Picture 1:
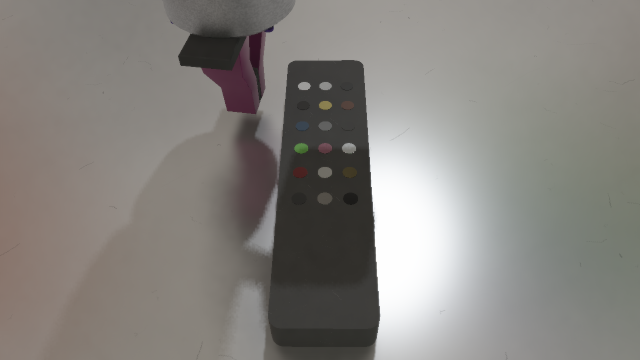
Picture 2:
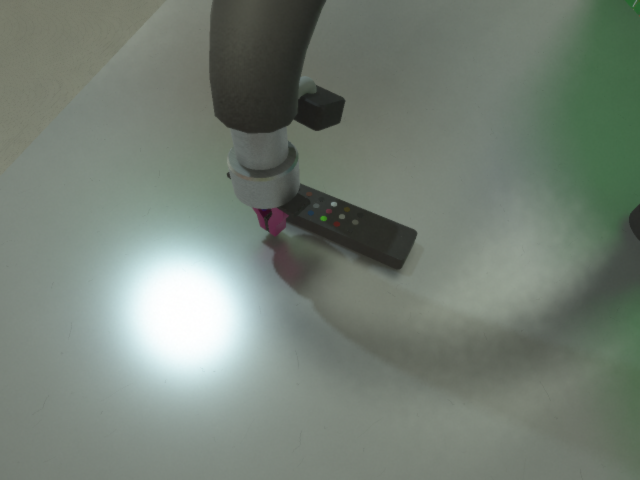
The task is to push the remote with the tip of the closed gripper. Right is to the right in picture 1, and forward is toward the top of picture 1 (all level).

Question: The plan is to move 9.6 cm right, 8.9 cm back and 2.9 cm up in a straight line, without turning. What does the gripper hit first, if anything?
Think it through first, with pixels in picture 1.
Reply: Path of the gripper's tip: (246, 99) to (450, 187)
Height above the table: 1.2 cm to 4.1 cm
After 1.8 cm, a finger hits the remote at (285, 92).
Answer: The remote
